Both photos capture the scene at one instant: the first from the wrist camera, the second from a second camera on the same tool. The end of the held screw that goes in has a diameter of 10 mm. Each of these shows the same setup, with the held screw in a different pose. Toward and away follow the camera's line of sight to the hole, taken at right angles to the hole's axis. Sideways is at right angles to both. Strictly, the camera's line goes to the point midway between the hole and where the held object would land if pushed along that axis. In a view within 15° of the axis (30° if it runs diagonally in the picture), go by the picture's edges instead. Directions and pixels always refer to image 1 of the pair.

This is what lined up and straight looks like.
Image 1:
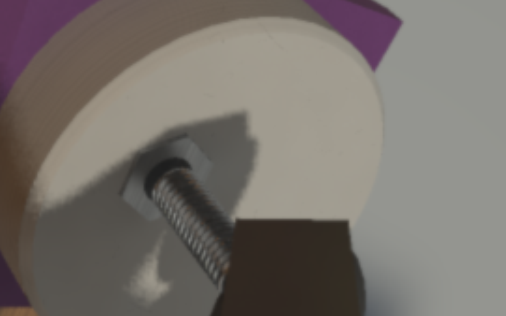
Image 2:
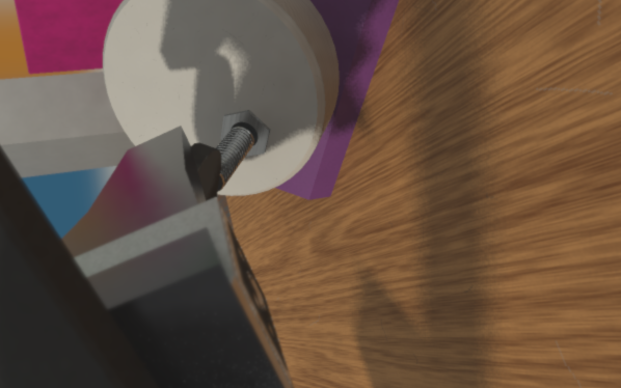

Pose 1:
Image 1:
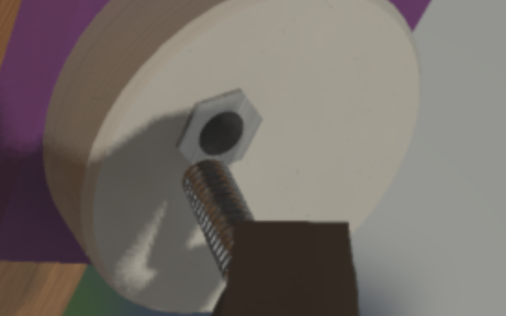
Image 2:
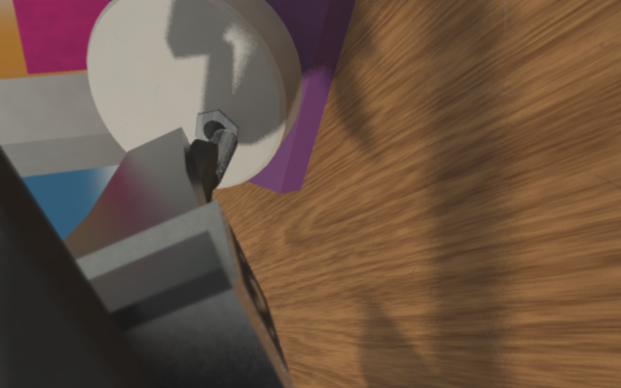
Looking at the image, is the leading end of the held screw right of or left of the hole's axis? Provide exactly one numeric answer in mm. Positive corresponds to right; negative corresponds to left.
-7.9
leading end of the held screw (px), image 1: x=205, y=176
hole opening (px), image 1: x=221, y=133

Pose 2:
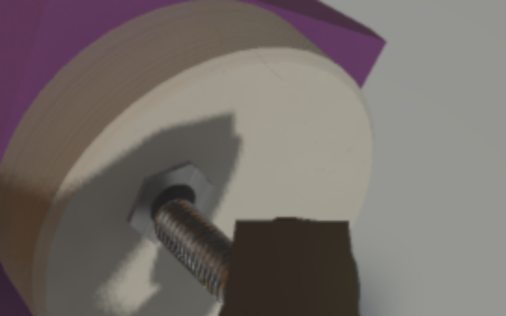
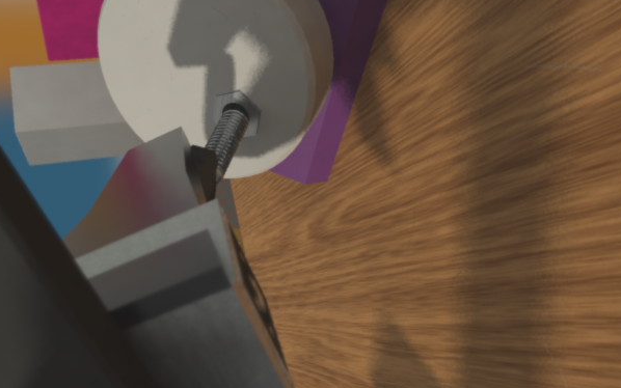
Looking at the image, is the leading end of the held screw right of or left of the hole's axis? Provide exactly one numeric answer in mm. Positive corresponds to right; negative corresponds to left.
-1.7
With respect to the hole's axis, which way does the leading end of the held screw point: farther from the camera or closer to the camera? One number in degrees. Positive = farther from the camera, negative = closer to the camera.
+11
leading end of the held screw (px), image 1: x=174, y=220
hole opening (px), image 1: x=173, y=205
